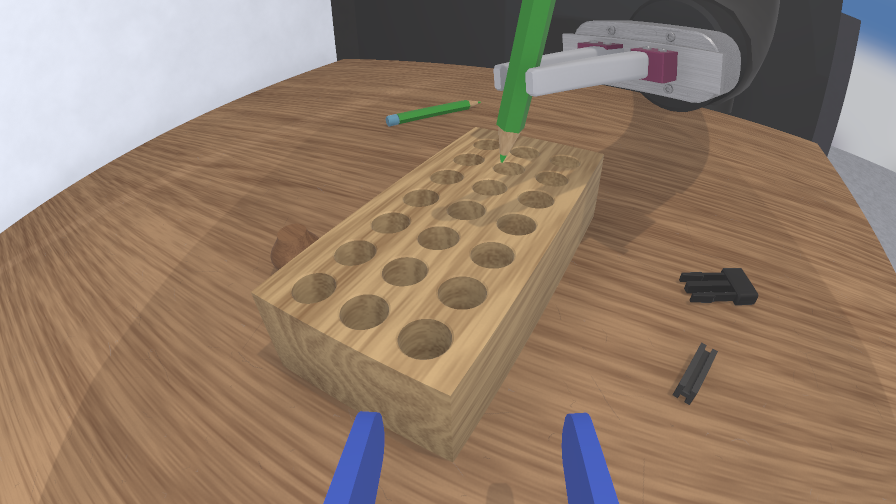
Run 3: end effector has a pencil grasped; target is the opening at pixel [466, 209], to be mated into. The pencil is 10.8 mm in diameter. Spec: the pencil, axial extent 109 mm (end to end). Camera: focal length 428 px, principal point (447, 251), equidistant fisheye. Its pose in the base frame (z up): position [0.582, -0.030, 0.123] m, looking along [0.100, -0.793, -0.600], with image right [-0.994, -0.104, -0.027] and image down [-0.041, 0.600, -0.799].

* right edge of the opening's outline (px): (485, 209)
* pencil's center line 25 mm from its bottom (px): (514, 107)
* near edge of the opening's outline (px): (465, 219)
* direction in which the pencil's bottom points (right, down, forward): [-0.12, 0.69, 0.72]
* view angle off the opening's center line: 59 degrees
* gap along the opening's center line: 27 mm
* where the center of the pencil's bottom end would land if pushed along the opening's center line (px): (499, 218)
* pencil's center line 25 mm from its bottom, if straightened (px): (503, 102)
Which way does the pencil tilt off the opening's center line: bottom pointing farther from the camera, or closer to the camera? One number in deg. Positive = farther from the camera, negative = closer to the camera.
9
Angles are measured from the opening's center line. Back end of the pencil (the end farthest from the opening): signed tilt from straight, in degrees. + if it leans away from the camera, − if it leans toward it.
-9°
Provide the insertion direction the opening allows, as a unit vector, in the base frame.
[0.00, 0.00, -1.00]
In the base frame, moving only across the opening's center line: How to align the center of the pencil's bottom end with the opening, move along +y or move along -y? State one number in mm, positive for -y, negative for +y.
6
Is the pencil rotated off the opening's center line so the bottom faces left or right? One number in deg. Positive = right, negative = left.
-9
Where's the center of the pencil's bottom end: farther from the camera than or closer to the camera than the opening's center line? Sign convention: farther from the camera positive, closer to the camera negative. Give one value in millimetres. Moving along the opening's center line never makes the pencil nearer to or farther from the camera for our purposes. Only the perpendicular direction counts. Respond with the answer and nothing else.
-7
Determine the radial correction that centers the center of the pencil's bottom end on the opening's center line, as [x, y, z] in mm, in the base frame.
[14.7, -6.3, 0.0]
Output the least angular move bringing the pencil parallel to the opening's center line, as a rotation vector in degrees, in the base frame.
[8, 9, 0]
